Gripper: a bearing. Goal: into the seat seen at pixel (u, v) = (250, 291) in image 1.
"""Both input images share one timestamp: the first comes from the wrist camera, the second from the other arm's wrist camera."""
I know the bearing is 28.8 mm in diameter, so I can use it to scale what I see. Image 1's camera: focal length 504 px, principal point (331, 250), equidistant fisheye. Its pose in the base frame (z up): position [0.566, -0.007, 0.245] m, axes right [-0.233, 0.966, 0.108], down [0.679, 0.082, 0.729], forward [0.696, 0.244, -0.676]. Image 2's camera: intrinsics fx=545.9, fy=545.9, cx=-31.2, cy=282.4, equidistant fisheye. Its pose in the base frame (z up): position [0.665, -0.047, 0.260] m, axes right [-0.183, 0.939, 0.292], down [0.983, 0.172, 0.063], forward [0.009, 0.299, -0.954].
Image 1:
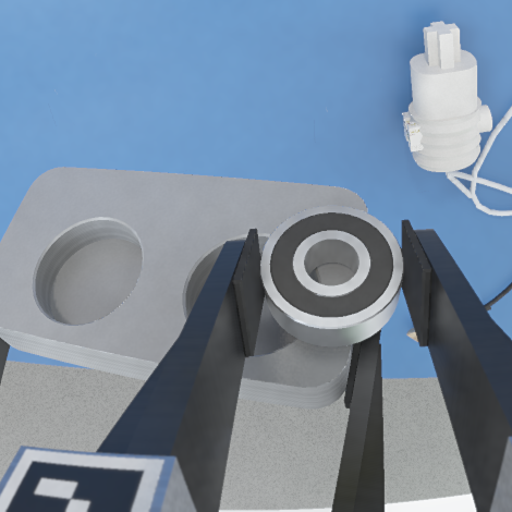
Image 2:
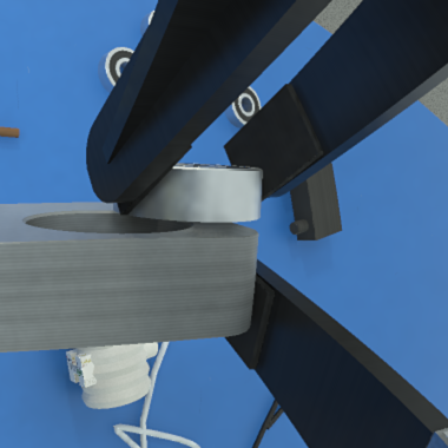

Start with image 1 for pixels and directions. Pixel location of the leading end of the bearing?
(332, 284)

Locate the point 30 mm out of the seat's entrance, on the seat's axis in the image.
(223, 203)

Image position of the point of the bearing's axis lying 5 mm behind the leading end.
(332, 272)

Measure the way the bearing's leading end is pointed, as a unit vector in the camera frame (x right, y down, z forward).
[0.02, 0.55, 0.84]

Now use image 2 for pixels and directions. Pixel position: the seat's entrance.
(107, 220)

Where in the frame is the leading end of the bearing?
(186, 211)

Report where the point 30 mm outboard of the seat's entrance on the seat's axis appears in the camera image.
(105, 51)

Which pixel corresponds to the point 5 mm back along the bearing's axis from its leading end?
(187, 185)

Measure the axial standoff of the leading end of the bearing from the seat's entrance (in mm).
0.9

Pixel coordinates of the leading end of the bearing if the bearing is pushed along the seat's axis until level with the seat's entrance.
(186, 216)

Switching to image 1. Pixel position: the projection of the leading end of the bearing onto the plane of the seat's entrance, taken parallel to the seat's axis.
(332, 286)

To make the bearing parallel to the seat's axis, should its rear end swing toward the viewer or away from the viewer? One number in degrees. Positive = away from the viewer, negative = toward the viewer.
0

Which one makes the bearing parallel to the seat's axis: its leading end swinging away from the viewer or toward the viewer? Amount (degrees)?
0 degrees
